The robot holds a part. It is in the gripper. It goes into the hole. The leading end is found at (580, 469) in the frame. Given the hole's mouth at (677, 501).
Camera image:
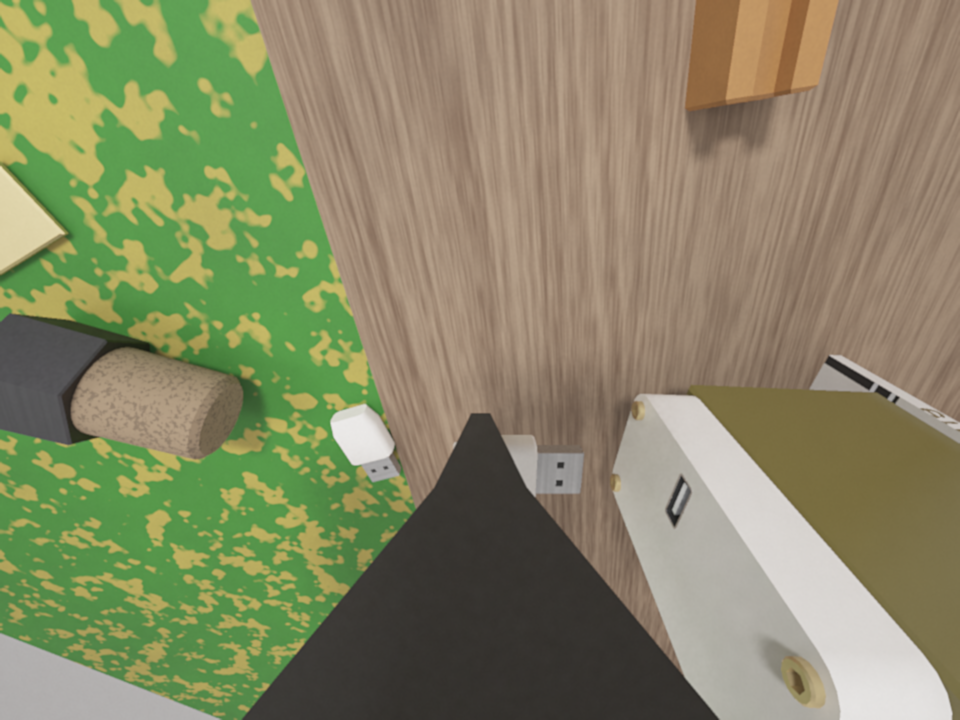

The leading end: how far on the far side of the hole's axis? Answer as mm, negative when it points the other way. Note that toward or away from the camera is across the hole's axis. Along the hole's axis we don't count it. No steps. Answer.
8

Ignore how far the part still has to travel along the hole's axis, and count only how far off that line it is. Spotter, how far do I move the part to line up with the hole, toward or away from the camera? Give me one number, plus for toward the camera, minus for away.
+8 mm

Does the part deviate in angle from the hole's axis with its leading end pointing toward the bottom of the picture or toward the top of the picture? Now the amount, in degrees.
2 degrees up

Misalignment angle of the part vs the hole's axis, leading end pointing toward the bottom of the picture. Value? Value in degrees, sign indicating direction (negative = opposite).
-2

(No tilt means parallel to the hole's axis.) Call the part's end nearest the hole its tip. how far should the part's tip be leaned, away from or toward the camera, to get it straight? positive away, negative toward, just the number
+2°

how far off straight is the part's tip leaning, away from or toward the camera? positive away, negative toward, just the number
-2°

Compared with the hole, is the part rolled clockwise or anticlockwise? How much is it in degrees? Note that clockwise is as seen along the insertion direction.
11 degrees anticlockwise

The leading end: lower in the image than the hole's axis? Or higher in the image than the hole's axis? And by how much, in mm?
7 mm higher

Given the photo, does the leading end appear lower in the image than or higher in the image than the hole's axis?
Higher
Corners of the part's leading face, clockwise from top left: (579, 444), (584, 453), (580, 494), (576, 483)
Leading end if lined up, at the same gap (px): (590, 498)
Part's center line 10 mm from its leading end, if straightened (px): (541, 467)
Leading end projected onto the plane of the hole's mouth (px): (659, 471)
